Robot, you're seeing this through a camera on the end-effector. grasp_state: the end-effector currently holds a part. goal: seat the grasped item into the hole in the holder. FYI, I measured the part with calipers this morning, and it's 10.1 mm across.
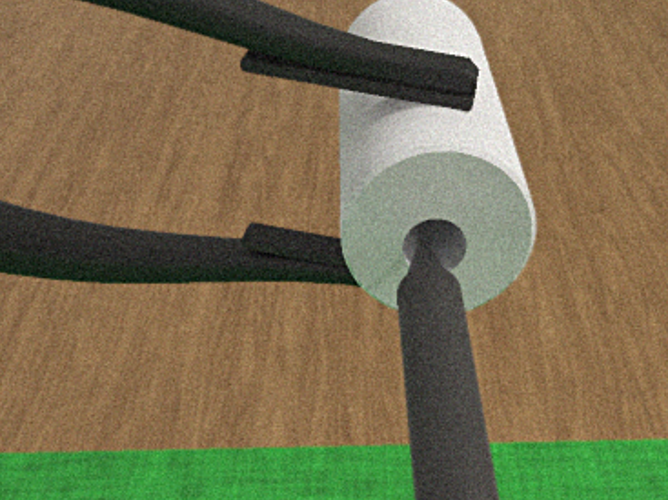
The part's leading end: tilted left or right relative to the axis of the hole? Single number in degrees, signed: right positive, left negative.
0

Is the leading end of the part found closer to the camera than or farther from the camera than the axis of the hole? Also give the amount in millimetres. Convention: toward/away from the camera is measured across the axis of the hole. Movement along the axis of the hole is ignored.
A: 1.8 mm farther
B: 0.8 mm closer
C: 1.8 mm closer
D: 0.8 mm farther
C

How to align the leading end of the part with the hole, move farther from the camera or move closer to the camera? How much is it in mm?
Farther, 1.8 mm

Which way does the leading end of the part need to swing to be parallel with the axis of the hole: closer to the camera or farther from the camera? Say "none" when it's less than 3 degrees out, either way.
none
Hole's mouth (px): [434, 247]
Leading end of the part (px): [421, 240]
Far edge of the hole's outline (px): [438, 274]
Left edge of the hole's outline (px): [402, 252]
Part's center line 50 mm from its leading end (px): [449, 445]
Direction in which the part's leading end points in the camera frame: [-0.05, -0.67, 0.74]
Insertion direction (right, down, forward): [-0.05, -0.67, 0.74]

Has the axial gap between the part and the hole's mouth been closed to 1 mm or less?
Yes
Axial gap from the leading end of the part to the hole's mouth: 0.2 mm
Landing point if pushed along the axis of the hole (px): [421, 240]
